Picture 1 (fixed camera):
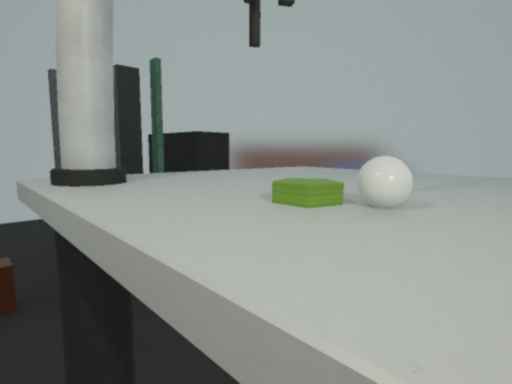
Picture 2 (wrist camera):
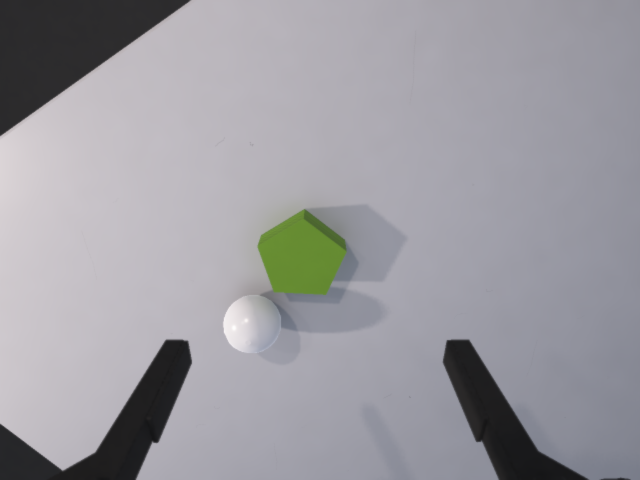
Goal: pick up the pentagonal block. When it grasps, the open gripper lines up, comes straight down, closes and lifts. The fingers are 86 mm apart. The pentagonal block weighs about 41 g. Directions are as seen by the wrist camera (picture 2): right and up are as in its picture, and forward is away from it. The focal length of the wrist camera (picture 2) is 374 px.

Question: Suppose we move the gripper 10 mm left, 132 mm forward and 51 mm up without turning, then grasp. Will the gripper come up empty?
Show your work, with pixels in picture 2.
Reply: Open fingertips: (241, 221) and (365, 221)
Their height above the table: 6 mm
Way in: clear.
The fingers overlap it by 13 mm from their tips.
They meet a corner or a slope.
That's too steep for friction to hold.
Answer: Yes
